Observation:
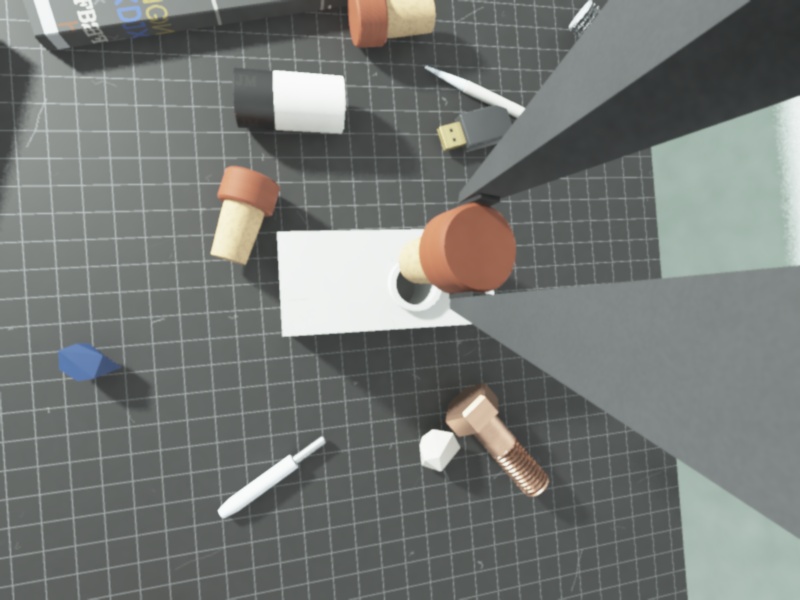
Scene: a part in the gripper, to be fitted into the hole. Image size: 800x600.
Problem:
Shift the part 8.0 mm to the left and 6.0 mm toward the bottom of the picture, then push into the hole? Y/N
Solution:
No. That move goes the wrong way. Swing the part's back end 11 deg to the left, pivoting on its tip. Move the part 8.0 mm to the right and 6.0 mm toward the bottom of the picture. Then slide it straight in.

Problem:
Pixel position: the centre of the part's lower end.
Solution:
(418, 261)

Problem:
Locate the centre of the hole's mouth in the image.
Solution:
(416, 283)

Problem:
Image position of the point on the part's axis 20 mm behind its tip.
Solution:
(445, 255)

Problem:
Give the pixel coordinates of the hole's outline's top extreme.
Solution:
(416, 262)

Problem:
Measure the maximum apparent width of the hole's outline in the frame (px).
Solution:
43 px

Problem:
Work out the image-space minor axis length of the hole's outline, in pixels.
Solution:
41 px

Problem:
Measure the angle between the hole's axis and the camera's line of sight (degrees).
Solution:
15 deg

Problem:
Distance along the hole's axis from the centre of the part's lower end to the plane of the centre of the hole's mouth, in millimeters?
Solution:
32.5 mm

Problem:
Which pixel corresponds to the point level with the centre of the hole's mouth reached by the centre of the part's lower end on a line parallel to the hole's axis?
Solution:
(398, 269)

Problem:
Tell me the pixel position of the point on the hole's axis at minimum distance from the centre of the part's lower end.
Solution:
(439, 278)
